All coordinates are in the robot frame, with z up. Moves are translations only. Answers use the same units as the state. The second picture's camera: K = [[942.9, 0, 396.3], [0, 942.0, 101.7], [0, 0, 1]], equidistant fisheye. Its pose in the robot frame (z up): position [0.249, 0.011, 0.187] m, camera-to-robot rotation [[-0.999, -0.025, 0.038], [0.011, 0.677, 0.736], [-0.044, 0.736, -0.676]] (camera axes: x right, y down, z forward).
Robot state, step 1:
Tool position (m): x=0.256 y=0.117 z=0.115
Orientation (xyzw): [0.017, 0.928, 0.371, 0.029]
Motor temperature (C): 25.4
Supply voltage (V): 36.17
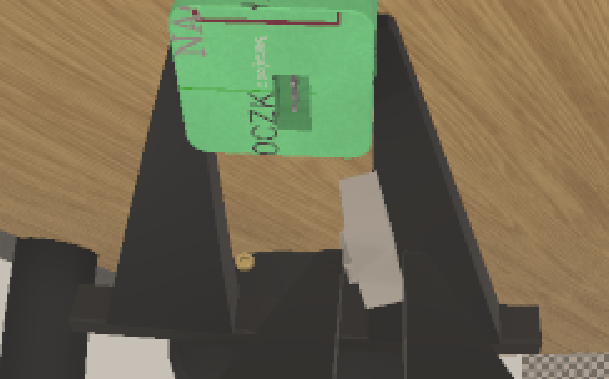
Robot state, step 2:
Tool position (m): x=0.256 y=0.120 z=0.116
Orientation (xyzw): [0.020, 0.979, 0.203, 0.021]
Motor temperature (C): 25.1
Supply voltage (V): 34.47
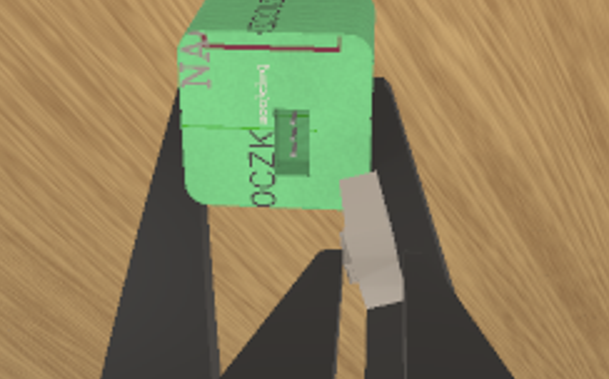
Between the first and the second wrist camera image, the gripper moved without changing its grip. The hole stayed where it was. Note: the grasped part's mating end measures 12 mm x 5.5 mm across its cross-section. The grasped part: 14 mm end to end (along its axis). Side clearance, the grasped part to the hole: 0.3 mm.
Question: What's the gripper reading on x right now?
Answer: 0.256
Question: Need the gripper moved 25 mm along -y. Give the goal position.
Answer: x=0.256 y=0.095 z=0.116
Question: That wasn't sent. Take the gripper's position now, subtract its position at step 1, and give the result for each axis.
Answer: x=0.000 y=0.003 z=0.001
